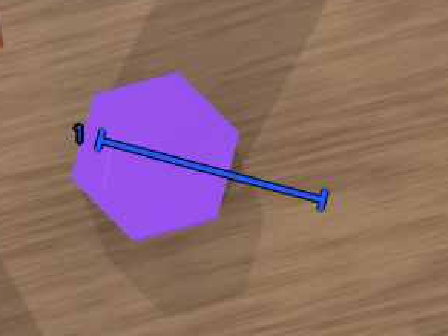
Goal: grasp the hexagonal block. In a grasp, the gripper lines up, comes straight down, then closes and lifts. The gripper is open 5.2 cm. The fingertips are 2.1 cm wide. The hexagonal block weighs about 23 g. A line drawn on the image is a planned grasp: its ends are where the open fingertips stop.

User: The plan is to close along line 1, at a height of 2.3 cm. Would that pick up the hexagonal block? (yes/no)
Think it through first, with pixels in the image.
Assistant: Open fingertips: (100, 140) and (322, 200)
Way in: a finger hits the hexagonal block at (83, 184).
Answer: no
